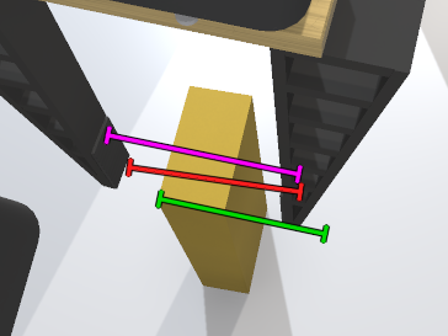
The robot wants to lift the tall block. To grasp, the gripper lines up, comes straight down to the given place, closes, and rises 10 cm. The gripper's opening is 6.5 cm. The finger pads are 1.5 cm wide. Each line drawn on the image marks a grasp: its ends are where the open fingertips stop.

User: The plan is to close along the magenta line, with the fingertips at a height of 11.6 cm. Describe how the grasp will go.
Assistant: The fingers miss it, and close on air.
